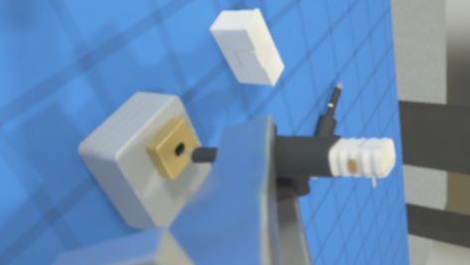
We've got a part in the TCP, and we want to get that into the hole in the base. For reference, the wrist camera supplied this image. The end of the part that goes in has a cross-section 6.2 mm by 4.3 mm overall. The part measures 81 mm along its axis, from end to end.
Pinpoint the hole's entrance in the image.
[179, 149]
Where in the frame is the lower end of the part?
[187, 154]
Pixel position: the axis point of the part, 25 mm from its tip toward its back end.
[238, 155]
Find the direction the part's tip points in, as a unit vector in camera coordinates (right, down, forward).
[-0.84, 0.02, 0.54]
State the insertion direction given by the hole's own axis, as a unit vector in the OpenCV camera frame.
[-0.86, -0.12, 0.50]
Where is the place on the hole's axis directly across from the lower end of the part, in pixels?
[188, 151]
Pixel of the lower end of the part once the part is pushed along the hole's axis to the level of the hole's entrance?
[179, 153]
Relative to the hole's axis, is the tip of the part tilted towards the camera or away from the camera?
away
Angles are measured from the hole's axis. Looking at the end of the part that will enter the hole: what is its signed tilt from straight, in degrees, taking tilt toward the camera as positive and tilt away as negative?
-3°
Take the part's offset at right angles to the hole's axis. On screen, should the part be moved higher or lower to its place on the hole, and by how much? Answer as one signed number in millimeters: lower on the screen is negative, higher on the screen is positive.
+1.4 mm
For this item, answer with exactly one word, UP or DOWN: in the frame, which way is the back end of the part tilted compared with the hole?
UP
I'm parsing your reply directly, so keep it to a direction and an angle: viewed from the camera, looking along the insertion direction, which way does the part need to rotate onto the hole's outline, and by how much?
counterclockwise 19°
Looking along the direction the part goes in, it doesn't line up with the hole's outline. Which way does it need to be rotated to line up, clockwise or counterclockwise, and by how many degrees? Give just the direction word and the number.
counterclockwise 19
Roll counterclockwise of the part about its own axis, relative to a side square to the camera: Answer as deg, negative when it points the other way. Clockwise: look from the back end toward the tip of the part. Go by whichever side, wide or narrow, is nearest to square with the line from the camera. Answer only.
24
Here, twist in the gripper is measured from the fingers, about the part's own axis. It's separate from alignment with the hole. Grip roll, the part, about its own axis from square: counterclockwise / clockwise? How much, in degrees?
19° clockwise
